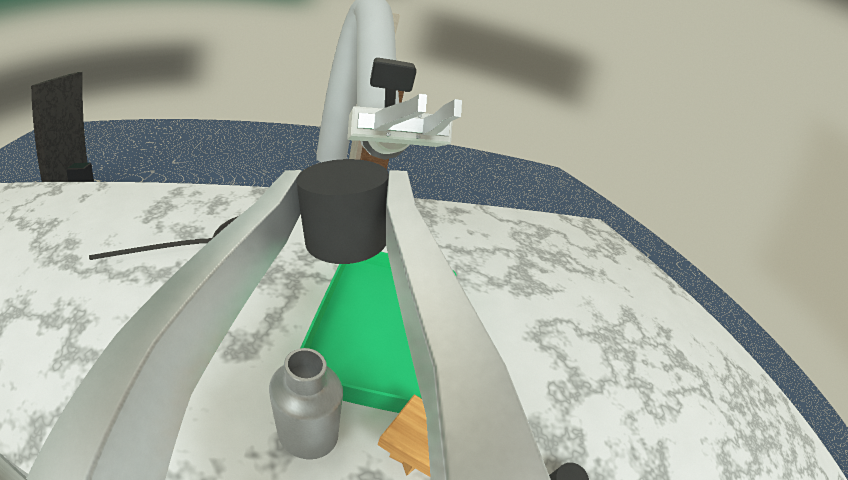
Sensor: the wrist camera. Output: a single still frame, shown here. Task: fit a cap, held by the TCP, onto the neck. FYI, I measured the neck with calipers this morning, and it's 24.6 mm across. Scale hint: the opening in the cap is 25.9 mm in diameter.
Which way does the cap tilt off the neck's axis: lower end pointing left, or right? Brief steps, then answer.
Lower end at (346, 239)
20 mm back along its center line: (343, 189)
If it were straight, that would be at (353, 189)
The difference has a component of 10.7 px left
At about 2.93 px/mm, that's 10.7 / 2.93 = 3.7 mm
Its top leans asin(3.7 / 20) = 11° that way, so its lower end points right
=> right
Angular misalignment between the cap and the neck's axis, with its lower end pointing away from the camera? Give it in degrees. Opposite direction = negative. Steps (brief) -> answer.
Lower end at (346, 239)
20 mm back along its center line: (343, 189)
If it were straight, that would be at (353, 189)
The difference has a component of 0.7 px towards the camera
At about 1.15 px/mm, that's 0.7 / 1.15 = 0.6 mm
Its top leans asin(0.6 / 20) = 2° that way, so its lower end points away from the camera
=> 2
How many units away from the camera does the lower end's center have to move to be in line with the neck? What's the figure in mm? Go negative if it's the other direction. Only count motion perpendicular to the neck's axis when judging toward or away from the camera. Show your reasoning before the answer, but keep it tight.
Lower end at (346, 239), neck at (305, 363)
Gap along the axis ≈ 92.7 mm
Pushed straight on, it lands at (330, 384)
Its miss has a component of 19.1 px towards the camera
Scale that way ≈ 1.43 px/mm
Offset = 19.1 / 1.43 = 13.4 mm
=> 13.4
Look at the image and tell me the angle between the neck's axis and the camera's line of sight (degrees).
37°
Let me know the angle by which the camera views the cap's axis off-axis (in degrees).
57°
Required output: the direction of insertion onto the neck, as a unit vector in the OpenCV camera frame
[-0.23, 0.85, 0.48]
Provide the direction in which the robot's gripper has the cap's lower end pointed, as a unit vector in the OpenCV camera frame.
[-0.06, 0.83, 0.55]
